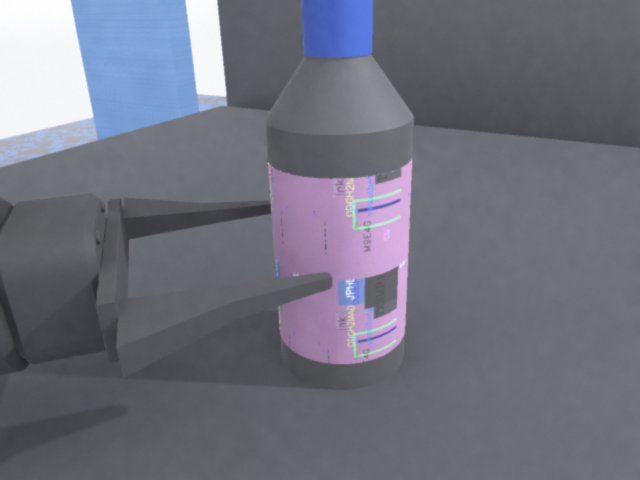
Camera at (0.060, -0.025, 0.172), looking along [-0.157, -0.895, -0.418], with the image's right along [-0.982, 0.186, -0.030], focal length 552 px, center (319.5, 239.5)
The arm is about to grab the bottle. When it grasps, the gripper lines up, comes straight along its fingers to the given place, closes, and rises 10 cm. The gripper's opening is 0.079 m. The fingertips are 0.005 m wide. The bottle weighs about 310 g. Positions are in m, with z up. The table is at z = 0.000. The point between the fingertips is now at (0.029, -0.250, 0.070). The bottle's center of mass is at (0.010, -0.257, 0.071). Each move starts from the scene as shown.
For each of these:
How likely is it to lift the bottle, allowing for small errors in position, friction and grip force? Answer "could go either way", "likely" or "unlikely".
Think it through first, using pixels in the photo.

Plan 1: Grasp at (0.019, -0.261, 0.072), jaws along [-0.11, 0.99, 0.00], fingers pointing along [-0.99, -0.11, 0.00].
Open fingertips: (297, 194) and (347, 256)
Their height above the table: 0.072 m
Way in: clear.
The fingers overlap it by 0.023 m from their tips.
Width at the pads: 0.059 m
Once gripped, the pads press on it about 20° from head-on.
Weight: about 310 g
Center of mass: (340, 224)
The pads can hold that.
Answer: likely

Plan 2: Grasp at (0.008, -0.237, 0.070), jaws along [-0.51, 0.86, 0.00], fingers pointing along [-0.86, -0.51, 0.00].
Open fingertips: (296, 218) and (426, 272)
Their height above the table: 0.070 m
Way in: a finger hits the bottle at (274, 229).
Answer: unlikely

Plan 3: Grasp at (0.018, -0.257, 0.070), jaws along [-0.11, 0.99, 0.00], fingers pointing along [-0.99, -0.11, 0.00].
Open fingertips: (300, 200) and (352, 265)
Their height above the table: 0.070 m
Way in: clear.
The fingers overlap it by 0.023 m from their tips.
Width at the pads: 0.060 m
Once gripped, the pads press on it about 15° from head-on.
Weight: about 310 g
Center of mass: (340, 224)
The pads can hold that.
Answer: likely

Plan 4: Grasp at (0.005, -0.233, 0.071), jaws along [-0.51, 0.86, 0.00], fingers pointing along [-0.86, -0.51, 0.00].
Open fingertips: (304, 219) and (437, 276)
Their height above the table: 0.071 m
Way in: a finger hits the bottle at (273, 226).
Answer: unlikely

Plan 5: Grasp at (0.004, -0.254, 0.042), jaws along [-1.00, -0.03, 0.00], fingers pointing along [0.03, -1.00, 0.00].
Open fingertips: (273, 292) and (430, 270)
Their height above the table: 0.042 m
Way in: clear.
The fingers overlap it by 0.028 m from their tips.
Width at the pads: 0.061 m
Once gripped, the pads press on it about 5° from head-on.
Weight: about 310 g
Center of mass: (340, 224)
The pads can hold that.
Answer: likely

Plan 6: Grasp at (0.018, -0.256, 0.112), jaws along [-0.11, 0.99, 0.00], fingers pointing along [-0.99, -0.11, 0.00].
Open fingertips: (297, 121) and (353, 164)
Their height above the table: 0.112 m
Way in: clear.
The fingers overlap it by 0.023 m from their tips.
Width at the pads: 0.060 m
Once gripped, the pads press on it about 15° from head-on.
Weight: about 310 g
Center of mass: (340, 224)
The pads can hold that.
Answer: likely
